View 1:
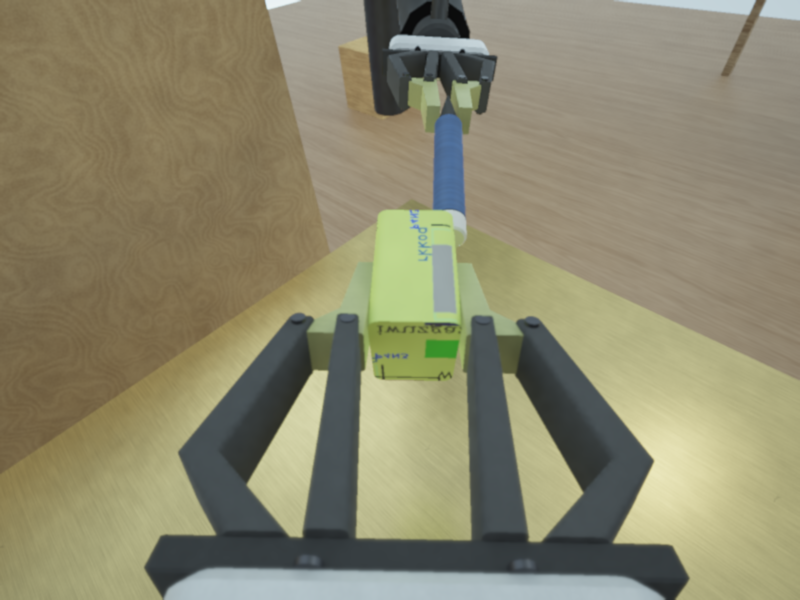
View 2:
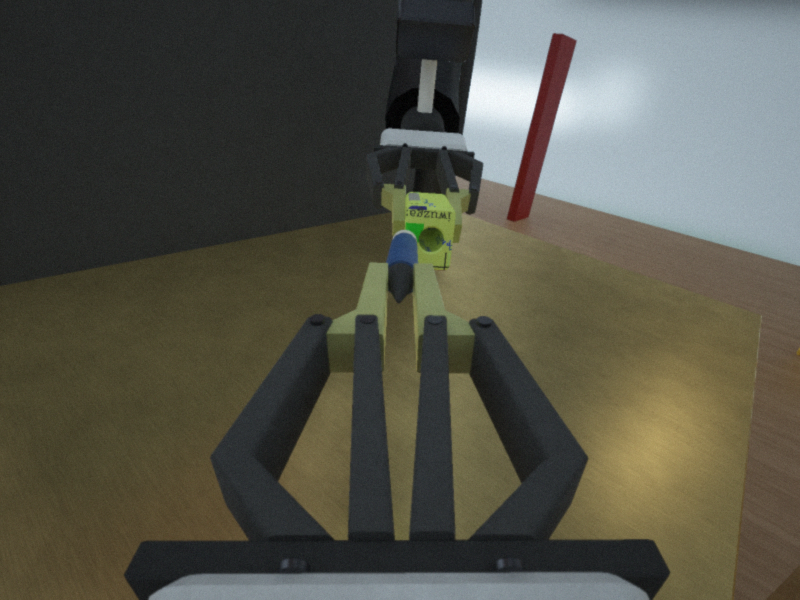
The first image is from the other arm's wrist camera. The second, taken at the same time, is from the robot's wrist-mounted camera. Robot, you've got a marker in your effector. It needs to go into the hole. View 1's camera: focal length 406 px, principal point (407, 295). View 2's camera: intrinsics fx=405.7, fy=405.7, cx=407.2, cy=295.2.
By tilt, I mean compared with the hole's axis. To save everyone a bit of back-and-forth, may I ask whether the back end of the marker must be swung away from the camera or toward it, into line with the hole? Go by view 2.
Away

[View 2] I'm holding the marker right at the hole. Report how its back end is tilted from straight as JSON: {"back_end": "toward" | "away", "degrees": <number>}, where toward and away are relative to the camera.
{"back_end": "toward", "degrees": 5}

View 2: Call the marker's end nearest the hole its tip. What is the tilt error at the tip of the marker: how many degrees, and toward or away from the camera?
5° away from the camera

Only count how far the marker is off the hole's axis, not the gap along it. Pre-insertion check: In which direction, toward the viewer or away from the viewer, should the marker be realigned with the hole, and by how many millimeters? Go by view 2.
Away from the viewer, 2.9 mm

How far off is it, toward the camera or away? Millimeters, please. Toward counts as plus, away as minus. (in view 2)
+2.9 mm

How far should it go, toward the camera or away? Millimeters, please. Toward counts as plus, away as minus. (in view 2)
-2.9 mm

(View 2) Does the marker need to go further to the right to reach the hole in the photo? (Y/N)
Y
